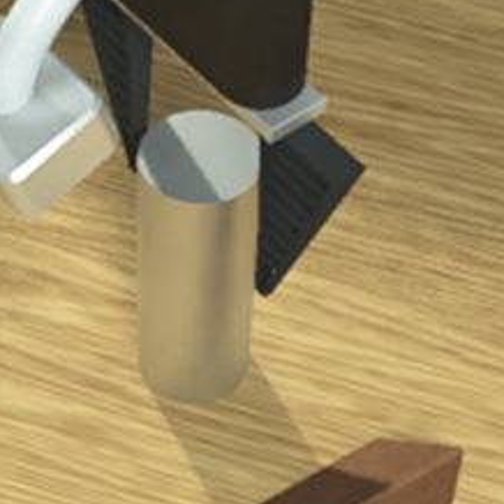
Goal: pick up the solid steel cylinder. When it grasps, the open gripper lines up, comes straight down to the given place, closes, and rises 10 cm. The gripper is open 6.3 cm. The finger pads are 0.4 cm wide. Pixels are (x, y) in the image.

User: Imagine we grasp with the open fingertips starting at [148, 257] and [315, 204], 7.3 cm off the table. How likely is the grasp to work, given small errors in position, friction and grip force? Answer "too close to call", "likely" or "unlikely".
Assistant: too close to call
